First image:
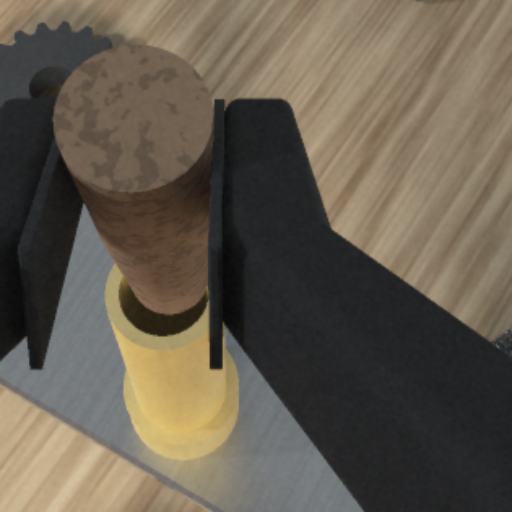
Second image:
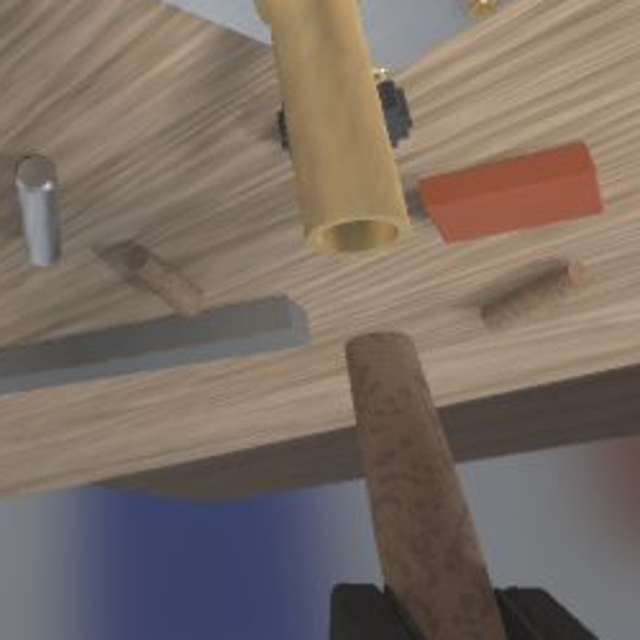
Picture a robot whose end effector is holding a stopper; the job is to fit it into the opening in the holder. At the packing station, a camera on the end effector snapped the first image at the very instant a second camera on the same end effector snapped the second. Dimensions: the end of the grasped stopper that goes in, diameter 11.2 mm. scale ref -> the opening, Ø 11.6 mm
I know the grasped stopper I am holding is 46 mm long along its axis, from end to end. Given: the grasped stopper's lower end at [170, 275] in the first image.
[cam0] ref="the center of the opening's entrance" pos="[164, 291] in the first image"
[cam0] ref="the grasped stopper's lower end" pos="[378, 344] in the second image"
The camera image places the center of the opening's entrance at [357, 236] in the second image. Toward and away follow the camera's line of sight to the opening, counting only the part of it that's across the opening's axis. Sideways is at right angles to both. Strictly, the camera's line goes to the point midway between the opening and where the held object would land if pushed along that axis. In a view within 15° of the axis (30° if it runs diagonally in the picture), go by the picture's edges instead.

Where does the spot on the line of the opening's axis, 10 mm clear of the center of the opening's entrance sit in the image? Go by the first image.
[158, 264]

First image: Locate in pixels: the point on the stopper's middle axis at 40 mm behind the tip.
[139, 144]

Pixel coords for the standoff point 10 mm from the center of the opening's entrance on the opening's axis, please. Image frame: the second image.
[370, 300]

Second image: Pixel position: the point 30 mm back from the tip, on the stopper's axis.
[440, 598]

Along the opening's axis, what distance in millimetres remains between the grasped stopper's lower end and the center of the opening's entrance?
18 mm

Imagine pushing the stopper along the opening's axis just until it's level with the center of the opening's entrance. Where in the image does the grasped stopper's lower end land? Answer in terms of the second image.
[353, 224]

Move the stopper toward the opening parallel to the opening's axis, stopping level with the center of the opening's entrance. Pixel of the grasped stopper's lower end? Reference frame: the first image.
[177, 323]

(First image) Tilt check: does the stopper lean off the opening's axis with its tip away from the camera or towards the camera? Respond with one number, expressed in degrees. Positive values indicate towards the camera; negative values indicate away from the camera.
-5.0

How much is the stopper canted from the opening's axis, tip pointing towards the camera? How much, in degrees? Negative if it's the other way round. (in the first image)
-5.0

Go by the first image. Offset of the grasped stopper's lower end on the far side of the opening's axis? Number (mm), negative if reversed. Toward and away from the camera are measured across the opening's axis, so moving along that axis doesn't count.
-4

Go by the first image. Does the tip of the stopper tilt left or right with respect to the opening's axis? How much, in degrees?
right, 1.1°

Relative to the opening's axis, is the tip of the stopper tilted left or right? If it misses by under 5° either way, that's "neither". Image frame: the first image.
neither

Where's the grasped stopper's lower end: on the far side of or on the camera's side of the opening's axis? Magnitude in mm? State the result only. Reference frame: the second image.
camera's side, 5 mm

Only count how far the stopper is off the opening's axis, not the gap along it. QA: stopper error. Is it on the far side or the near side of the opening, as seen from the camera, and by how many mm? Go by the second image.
Near side, 5 mm

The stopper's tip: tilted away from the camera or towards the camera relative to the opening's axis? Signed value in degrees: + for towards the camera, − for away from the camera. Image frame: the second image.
-4.7

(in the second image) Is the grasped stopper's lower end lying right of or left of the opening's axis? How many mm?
0 mm

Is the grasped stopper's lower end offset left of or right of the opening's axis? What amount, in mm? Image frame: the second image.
0 mm
